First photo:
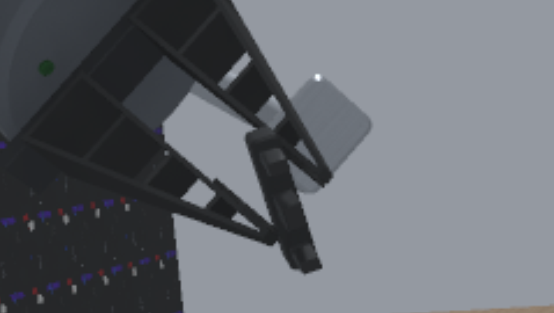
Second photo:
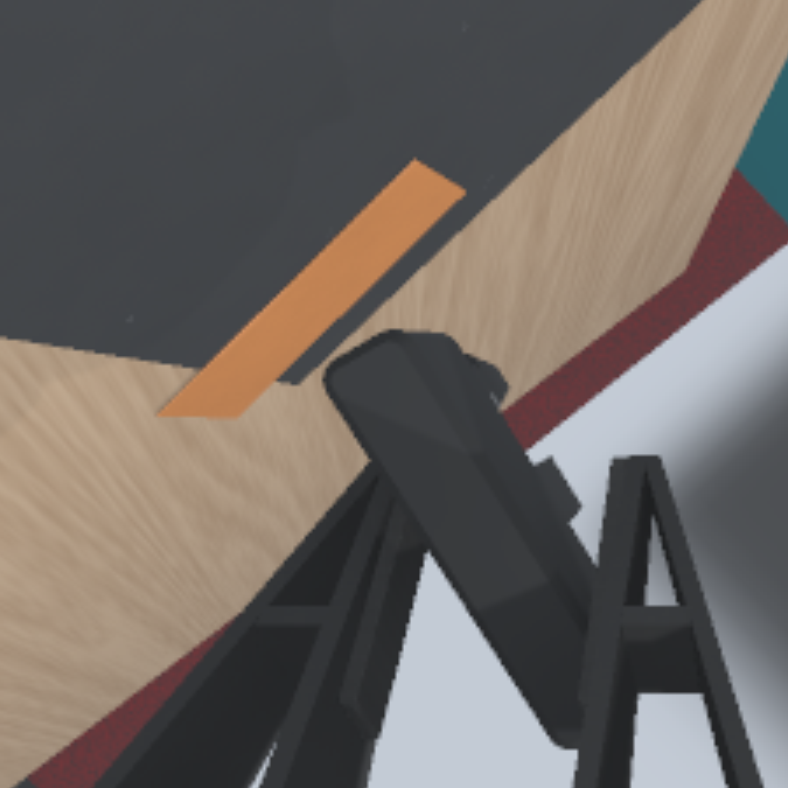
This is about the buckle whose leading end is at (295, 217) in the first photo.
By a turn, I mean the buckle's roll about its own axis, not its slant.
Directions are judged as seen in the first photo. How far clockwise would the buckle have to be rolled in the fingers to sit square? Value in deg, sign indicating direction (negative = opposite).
-30

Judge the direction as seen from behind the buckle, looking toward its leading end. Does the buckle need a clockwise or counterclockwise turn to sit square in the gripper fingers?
Clockwise
